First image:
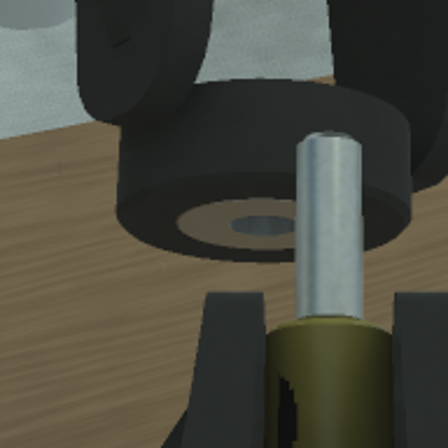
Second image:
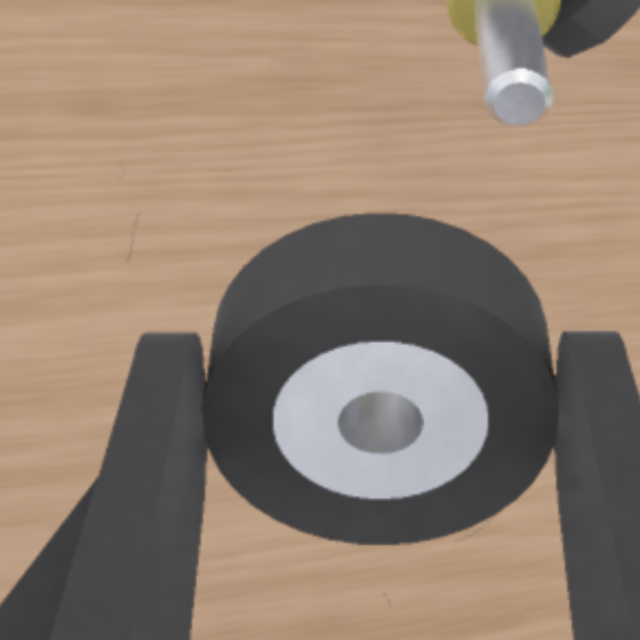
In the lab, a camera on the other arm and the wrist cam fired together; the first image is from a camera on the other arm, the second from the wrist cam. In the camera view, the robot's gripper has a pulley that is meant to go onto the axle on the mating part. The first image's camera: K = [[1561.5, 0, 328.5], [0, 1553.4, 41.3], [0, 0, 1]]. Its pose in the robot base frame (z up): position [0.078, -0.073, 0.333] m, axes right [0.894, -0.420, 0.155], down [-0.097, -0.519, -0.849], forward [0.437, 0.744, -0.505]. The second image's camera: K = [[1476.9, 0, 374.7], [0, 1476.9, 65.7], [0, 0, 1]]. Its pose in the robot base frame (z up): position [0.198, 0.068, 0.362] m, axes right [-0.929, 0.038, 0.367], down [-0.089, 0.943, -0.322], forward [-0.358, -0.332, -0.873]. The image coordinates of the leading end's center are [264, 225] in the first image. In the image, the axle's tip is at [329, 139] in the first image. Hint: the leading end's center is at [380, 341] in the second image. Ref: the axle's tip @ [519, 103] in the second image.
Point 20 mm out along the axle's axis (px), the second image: [541, 245]
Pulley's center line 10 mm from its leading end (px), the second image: [380, 416]
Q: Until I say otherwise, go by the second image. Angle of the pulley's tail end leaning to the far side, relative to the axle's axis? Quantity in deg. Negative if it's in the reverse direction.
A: 0
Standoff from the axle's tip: 0.2 mm
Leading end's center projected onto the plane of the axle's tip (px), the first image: [264, 227]
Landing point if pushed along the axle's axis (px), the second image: [380, 339]
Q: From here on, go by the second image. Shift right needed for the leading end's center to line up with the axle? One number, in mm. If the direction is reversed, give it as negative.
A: 14.2
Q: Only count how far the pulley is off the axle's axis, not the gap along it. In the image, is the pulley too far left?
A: Yes
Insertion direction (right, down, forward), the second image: [0.00, -0.52, 0.86]
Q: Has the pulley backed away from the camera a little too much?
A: Yes
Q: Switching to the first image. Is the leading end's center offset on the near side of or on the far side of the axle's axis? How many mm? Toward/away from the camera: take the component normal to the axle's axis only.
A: 29.0 mm to the far side
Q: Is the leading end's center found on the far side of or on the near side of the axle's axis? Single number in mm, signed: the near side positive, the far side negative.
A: -29.0
